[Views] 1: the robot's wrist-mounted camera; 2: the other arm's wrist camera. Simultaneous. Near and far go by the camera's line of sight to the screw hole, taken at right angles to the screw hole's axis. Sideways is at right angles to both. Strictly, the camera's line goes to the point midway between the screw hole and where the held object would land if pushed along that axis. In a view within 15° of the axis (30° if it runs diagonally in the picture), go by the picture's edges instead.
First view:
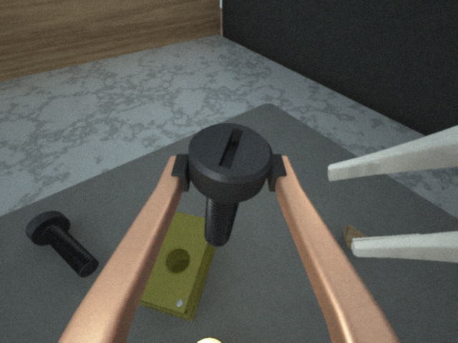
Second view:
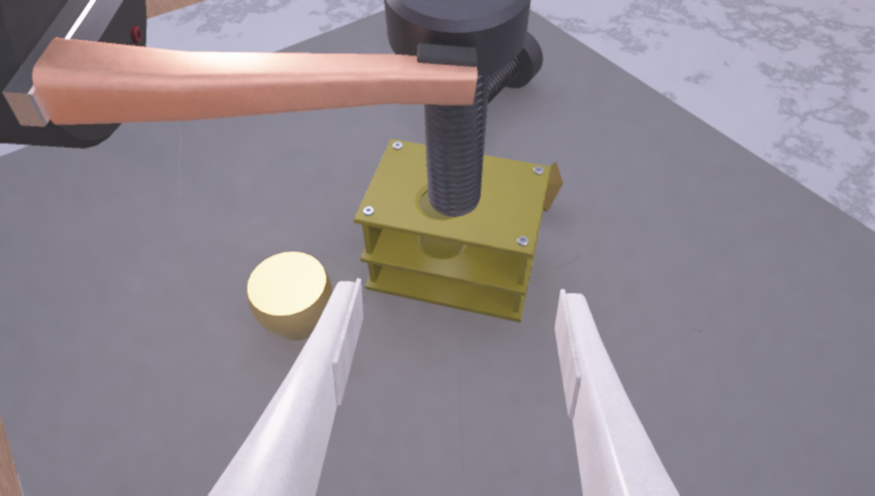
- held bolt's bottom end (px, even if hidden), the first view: (217, 234)
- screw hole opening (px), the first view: (177, 259)
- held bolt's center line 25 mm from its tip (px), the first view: (219, 219)
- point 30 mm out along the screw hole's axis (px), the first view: (170, 246)
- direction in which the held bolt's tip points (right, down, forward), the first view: [-0.11, 0.65, 0.75]
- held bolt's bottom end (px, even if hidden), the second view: (454, 196)
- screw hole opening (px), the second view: (442, 200)
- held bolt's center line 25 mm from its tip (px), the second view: (455, 152)
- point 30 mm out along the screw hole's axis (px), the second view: (442, 152)
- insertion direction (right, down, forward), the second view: [0.01, 0.63, 0.77]
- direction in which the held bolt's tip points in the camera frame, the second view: [0.01, 0.54, 0.84]
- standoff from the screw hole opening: 41.5 mm
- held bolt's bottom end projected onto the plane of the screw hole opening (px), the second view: (452, 263)
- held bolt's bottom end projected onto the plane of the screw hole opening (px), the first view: (219, 254)
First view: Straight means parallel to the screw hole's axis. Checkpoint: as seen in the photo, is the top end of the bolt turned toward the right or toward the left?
right
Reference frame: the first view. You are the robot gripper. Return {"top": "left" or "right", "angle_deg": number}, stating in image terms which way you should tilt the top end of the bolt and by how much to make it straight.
{"top": "left", "angle_deg": 5.8}
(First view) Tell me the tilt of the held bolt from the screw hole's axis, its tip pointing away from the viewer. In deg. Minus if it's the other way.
2.9
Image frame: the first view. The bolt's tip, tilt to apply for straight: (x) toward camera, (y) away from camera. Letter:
x
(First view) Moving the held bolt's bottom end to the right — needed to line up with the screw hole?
no
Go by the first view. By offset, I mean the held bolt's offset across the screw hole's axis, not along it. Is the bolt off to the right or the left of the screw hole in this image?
The right
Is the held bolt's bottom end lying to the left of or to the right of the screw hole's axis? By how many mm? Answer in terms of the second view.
5.0 mm right
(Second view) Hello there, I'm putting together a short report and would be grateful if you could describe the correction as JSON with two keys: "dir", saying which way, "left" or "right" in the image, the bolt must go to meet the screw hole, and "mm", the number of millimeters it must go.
{"dir": "left", "mm": 5.0}
